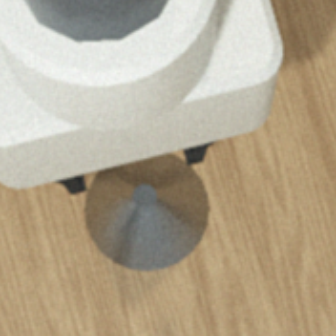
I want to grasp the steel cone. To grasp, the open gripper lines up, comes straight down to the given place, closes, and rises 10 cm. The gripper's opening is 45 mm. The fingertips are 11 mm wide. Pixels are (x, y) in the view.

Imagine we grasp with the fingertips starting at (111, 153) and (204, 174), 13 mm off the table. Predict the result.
It slips out as the fingers close.
